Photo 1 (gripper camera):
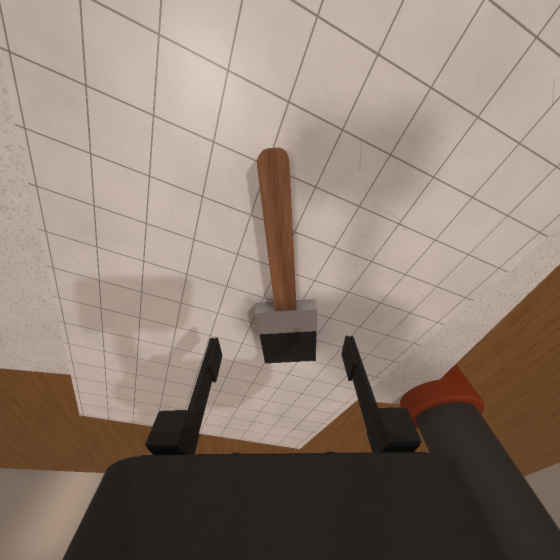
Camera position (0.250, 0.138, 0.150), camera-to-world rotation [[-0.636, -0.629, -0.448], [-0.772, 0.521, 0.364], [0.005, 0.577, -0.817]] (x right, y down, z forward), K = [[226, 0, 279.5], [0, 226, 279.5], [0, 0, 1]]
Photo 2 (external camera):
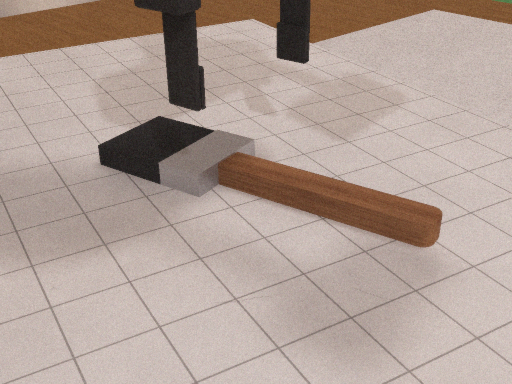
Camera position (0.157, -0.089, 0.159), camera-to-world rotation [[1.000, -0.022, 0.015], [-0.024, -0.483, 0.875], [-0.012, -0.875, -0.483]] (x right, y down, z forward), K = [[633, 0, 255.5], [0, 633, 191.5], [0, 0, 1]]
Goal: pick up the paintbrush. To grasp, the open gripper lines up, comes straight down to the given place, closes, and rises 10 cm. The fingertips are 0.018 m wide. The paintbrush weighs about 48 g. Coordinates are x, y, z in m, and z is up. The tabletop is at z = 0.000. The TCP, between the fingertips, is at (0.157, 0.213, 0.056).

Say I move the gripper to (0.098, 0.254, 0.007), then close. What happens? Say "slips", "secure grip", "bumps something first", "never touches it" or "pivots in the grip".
secure grip

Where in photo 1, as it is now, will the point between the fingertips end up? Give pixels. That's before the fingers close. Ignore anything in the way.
(286, 352)

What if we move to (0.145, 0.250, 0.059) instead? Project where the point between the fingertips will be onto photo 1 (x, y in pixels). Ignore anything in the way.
(252, 379)

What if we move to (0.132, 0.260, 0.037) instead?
(256, 366)

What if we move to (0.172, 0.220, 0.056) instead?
(258, 338)

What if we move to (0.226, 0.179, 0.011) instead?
(253, 208)

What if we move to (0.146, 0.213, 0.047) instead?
(291, 343)

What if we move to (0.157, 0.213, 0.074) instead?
(282, 372)

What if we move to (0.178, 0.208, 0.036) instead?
(267, 303)

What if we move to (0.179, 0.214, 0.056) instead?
(256, 328)
